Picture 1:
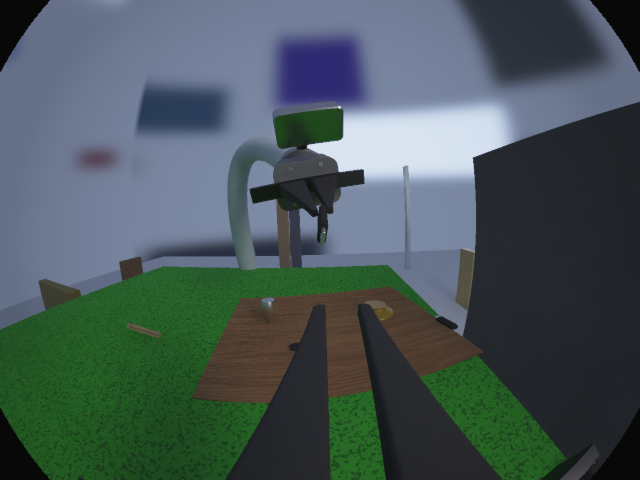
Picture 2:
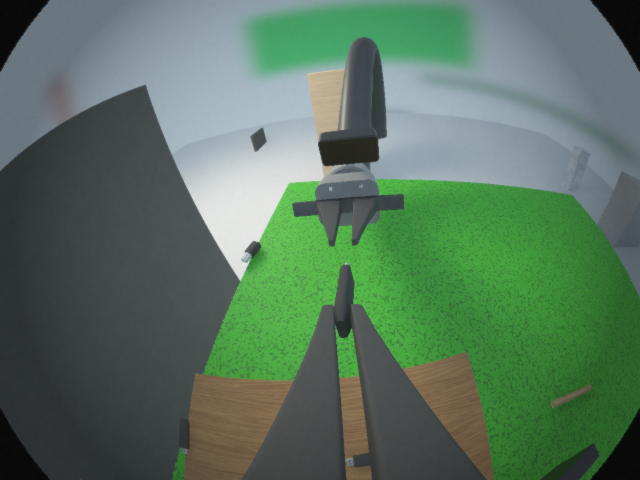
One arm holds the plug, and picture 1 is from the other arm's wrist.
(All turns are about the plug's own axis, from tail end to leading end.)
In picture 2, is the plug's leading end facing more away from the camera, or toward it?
away
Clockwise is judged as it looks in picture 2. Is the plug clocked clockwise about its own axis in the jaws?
no
